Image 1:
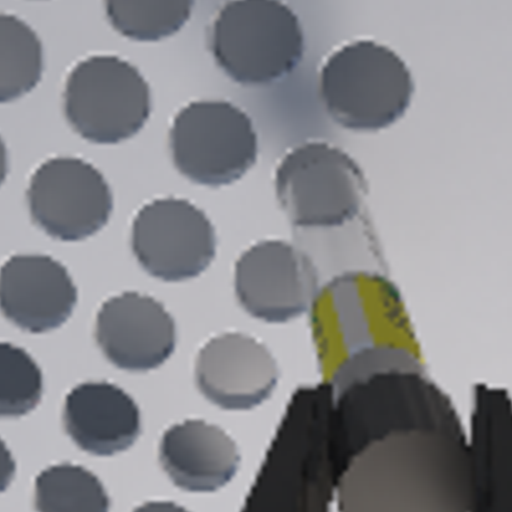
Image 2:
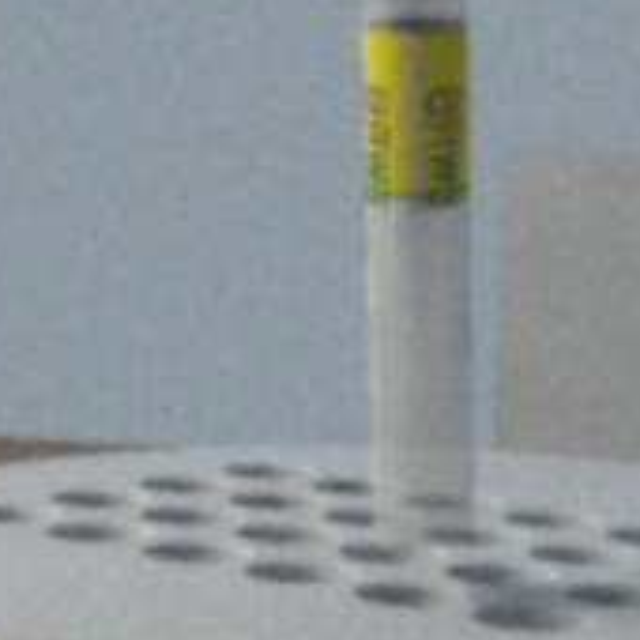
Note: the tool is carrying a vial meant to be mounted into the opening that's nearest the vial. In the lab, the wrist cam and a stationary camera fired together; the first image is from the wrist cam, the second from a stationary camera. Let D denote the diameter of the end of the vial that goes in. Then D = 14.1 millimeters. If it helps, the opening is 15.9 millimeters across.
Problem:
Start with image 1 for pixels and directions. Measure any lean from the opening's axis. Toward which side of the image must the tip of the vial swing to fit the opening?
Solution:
Right

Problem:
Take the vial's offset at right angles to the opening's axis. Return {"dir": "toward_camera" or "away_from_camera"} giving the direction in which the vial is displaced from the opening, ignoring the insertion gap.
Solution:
{"dir": "toward_camera"}
